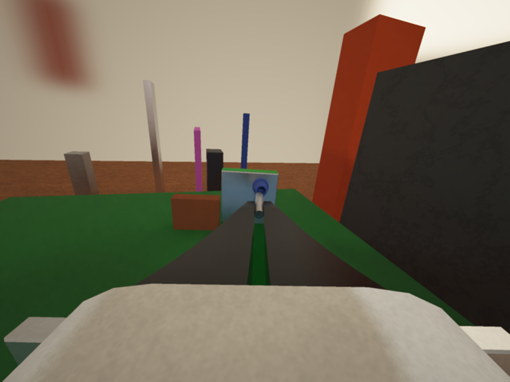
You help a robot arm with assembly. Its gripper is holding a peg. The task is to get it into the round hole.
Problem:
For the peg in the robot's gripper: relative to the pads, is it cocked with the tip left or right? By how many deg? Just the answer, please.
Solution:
0 deg

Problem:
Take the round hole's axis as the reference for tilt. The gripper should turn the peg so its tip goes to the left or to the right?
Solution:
So the tip goes to the left.

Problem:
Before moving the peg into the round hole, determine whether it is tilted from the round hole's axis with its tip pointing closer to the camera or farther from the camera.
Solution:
Farther

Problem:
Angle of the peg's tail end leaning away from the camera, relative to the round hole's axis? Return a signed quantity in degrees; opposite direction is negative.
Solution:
-2

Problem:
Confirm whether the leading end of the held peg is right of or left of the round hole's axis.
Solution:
Left
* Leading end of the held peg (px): (259, 195)
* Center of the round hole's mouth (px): (261, 190)
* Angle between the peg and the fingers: 0 deg
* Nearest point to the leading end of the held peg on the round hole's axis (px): (261, 191)
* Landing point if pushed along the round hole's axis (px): (259, 194)
